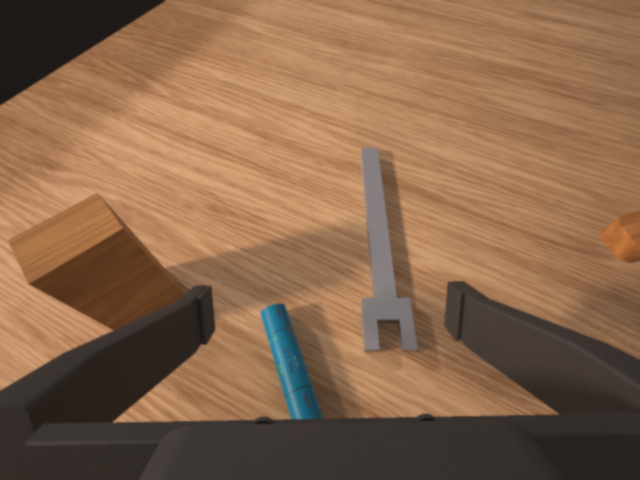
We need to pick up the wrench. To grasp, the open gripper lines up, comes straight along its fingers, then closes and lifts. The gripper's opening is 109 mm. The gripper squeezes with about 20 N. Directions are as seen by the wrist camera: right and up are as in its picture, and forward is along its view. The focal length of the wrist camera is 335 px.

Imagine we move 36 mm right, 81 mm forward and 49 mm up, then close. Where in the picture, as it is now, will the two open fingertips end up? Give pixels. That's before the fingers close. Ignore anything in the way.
(300, 215) and (452, 213)

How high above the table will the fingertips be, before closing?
14 mm

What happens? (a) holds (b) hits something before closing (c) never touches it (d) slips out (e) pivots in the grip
a

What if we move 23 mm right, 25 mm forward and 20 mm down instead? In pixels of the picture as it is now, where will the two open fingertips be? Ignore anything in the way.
(271, 334) and (470, 331)

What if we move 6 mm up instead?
(213, 295) and (445, 291)

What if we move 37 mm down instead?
(213, 386) and (445, 382)
